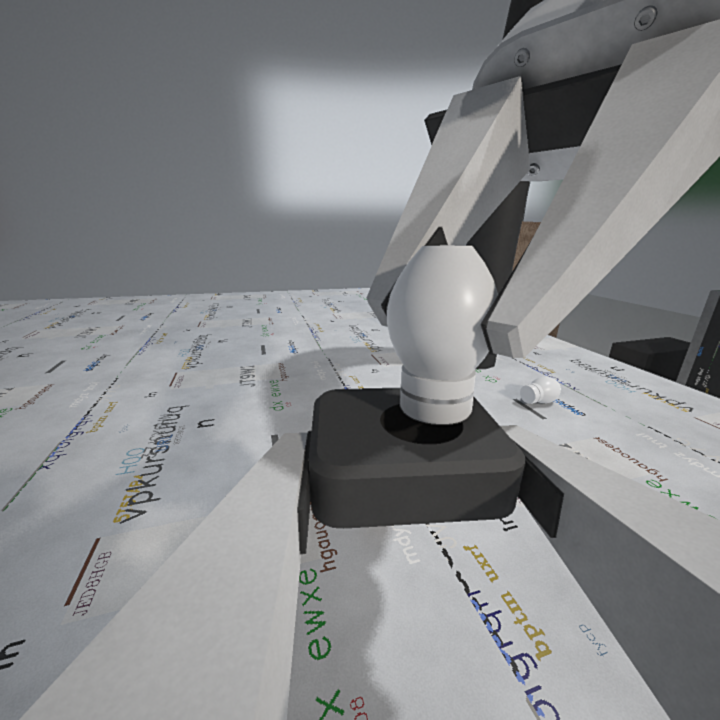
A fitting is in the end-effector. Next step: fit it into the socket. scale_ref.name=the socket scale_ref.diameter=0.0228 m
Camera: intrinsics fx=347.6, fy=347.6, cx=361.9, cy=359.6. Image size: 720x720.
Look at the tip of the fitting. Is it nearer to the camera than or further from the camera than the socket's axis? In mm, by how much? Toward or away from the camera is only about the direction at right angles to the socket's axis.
further, 5.7 mm

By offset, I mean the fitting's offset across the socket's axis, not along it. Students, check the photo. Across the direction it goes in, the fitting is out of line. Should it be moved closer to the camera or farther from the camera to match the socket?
Closer

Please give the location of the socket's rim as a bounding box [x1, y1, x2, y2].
[380, 402, 463, 444]

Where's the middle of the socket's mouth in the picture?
[421, 421]

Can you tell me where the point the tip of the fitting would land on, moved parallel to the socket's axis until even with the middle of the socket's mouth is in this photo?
[434, 412]

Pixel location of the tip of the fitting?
[435, 408]

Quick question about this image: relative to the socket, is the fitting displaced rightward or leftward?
It's displaced rightward.

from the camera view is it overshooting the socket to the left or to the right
to the right

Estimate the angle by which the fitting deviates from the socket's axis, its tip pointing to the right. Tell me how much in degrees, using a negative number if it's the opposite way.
1

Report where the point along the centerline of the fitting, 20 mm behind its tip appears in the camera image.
[439, 340]

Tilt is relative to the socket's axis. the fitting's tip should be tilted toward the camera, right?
no

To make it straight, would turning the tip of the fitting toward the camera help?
No

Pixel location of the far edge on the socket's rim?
[423, 402]

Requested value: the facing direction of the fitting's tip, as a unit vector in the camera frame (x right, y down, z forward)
[0.00, 0.95, 0.30]

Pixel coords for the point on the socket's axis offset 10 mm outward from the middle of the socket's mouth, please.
[423, 388]

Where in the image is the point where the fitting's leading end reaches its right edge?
[469, 411]

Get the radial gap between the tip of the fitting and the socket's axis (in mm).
6.7 mm
